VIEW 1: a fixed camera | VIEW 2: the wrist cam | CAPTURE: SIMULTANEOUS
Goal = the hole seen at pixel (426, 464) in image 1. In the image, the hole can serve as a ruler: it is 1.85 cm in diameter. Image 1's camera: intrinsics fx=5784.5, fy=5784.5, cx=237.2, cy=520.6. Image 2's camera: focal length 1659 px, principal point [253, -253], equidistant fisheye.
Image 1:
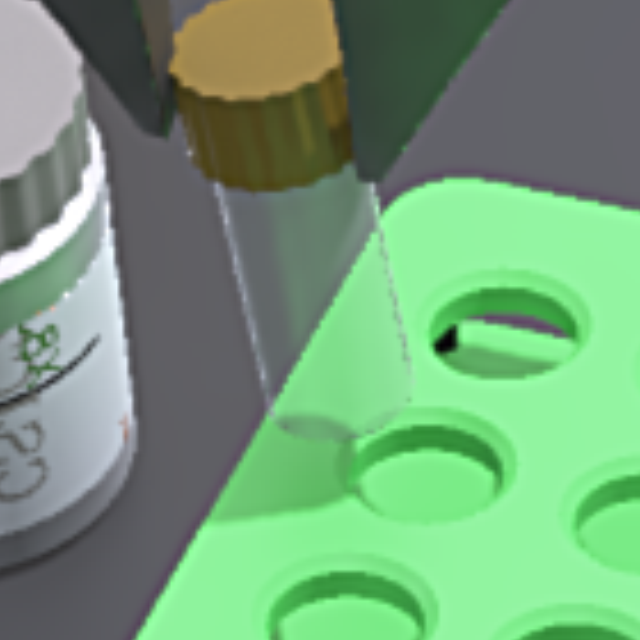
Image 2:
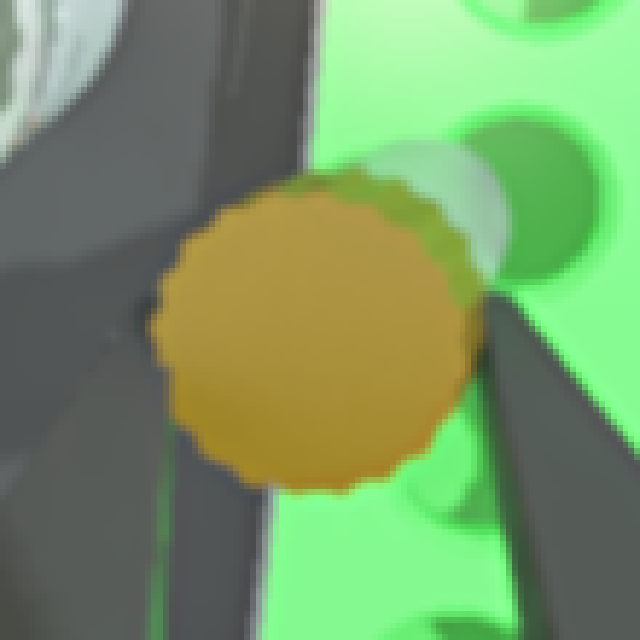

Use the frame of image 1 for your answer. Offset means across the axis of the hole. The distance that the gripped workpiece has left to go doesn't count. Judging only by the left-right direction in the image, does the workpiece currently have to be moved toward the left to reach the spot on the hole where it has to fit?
No
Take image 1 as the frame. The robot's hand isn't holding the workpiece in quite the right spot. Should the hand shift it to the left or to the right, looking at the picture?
It should shift it to the right.
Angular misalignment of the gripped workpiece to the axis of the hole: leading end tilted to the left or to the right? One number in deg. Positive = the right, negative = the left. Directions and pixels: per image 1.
8.8
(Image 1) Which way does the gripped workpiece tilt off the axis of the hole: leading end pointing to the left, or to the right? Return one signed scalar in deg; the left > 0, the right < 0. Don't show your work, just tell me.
-8.8
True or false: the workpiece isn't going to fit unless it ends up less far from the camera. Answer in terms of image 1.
True
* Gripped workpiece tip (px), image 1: [343, 399]
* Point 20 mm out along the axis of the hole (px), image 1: [424, 334]
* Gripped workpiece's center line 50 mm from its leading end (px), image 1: [266, 56]
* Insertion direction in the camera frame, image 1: [0.03, 0.75, 0.66]
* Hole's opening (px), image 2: [516, 206]
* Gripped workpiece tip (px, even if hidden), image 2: [420, 222]
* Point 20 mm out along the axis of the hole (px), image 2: [530, 238]
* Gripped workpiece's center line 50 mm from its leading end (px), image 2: [313, 341]
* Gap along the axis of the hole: 8.4 mm
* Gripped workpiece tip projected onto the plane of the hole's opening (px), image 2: [420, 209]
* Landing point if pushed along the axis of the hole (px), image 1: [344, 453]
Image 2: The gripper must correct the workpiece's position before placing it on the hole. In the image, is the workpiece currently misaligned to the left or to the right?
To the left
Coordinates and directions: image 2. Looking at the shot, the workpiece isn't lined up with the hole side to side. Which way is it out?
Left
